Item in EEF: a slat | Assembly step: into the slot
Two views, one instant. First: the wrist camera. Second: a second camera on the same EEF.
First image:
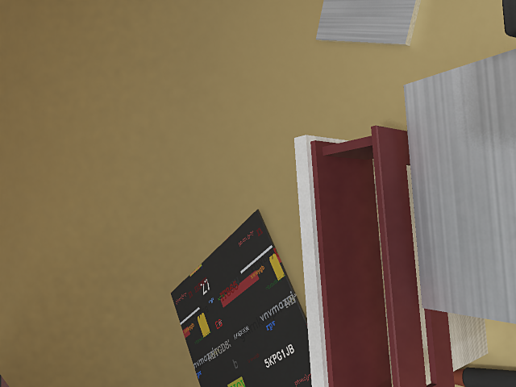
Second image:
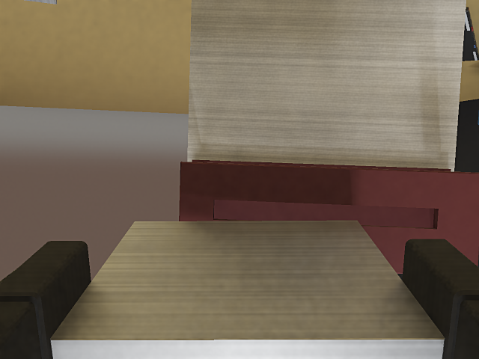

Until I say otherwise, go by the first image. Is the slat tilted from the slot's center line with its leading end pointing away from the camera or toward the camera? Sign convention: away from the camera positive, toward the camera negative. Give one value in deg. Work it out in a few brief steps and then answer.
If it were straight, the slat would be seen about 61° from end-on
It's seen about 51° from end-on
Its back end leans 61 - 51 = 10° toward the camera, so its leading end points away from the camera
=> 10
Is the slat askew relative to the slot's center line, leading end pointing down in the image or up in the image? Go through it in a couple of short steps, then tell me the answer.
Leading end at (417, 195)
20 mm back along its center line: (477, 191)
If it were straight, that would be at (484, 188)
The difference has a component of 3.3 px down in the image
At about 3.65 px/mm, that's 3.3 / 3.65 = 0.9 mm
Its back end leans asin(0.9 / 20) = 3° that way, so its leading end points up in the image
=> Up
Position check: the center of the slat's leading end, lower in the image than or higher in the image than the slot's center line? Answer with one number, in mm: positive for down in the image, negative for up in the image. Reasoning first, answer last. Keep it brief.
Leading end at (417, 195), slot at (421, 273)
Gap along the axis ≈ 3.7 mm
Pushed straight in, it lands at (406, 196)
Its miss has a component of 77.5 px up in the image
Scale that way ≈ 3.21 px/mm
Offset = 77.5 / 3.21 = 24.1 mm
=> -24.1
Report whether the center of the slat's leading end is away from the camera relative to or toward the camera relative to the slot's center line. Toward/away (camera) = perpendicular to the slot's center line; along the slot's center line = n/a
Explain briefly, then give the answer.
Leading end at (417, 195), slot at (421, 273)
Gap along the axis ≈ 3.7 mm
Pushed straight in, it lands at (406, 196)
Its miss has a component of 9.1 px toward the camera
Scale that way ≈ 1.68 px/mm
Offset = 9.1 / 1.68 = 5.4 mm
=> Toward
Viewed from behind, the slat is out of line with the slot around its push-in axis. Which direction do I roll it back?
Clockwise
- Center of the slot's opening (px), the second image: (324, 214)
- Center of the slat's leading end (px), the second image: (245, 228)
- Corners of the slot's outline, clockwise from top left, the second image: (213, 199), (438, 208), (437, 229), (213, 219)
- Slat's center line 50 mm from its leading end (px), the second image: (246, 317)
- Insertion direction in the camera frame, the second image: [0.05, -0.07, 1.00]
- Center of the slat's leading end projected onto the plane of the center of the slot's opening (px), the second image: (245, 225)
